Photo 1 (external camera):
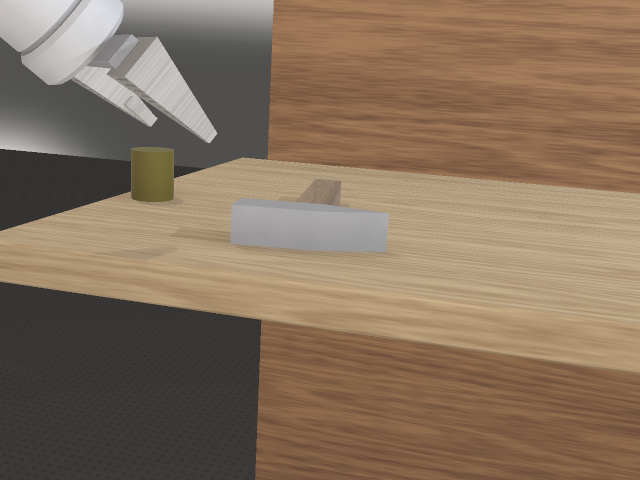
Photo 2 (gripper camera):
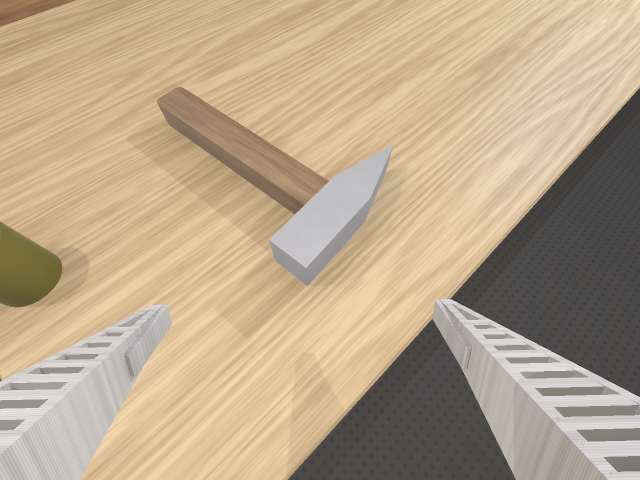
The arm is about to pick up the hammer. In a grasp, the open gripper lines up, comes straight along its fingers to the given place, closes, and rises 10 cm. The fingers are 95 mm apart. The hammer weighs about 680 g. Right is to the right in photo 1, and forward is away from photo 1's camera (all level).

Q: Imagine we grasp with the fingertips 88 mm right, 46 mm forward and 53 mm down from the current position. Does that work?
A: No
